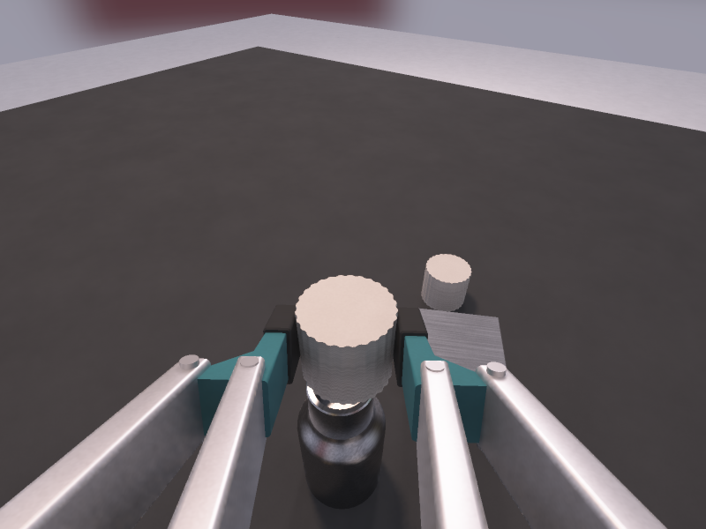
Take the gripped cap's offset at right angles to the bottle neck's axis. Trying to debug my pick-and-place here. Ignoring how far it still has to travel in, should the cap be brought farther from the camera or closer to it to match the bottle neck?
Farther
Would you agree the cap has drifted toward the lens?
Yes
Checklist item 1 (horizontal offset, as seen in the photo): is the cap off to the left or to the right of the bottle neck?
Right
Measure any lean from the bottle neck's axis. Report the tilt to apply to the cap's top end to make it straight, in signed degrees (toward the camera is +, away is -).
+2°
